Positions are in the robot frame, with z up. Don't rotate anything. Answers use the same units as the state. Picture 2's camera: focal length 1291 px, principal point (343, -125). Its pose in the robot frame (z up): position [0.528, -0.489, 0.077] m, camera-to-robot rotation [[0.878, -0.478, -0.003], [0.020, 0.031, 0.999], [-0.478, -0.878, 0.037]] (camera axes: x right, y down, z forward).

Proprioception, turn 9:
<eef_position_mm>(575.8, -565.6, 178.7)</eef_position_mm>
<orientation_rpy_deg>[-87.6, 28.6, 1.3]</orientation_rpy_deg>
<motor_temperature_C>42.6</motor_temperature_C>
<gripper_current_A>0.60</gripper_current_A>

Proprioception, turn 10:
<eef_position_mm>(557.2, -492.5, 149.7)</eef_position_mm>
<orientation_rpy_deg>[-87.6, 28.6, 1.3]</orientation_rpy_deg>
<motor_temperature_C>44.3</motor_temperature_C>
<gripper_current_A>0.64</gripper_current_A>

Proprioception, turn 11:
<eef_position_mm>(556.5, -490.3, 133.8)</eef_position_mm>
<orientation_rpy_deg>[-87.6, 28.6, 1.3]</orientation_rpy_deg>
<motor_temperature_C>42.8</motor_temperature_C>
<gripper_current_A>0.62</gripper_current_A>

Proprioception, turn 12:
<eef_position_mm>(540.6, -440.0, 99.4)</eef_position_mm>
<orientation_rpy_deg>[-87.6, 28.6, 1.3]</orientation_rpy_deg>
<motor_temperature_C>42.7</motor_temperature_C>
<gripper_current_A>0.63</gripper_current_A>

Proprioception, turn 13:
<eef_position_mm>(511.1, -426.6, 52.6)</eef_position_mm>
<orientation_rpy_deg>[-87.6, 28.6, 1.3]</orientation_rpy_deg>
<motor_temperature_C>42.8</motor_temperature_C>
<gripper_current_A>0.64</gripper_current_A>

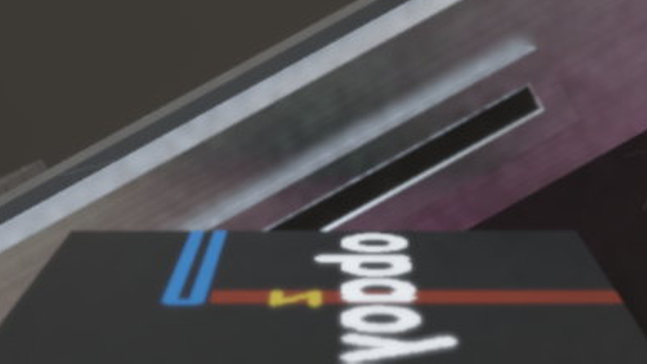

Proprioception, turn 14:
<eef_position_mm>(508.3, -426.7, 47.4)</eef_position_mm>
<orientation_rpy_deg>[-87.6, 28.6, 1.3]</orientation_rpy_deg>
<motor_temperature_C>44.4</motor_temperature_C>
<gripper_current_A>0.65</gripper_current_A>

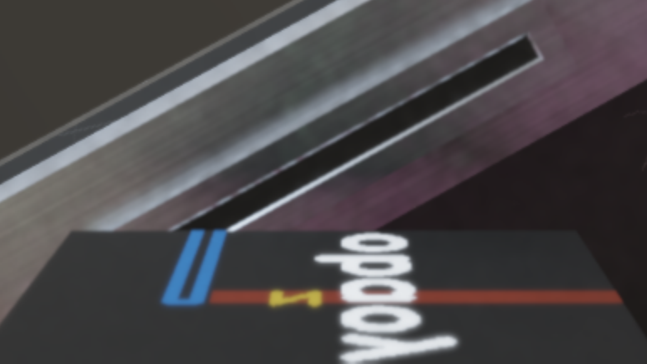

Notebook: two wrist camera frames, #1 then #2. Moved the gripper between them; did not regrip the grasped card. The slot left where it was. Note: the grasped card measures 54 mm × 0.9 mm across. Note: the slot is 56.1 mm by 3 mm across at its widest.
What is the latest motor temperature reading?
44.4 C

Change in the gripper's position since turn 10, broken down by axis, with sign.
(-48.9, 65.8, -102.3)
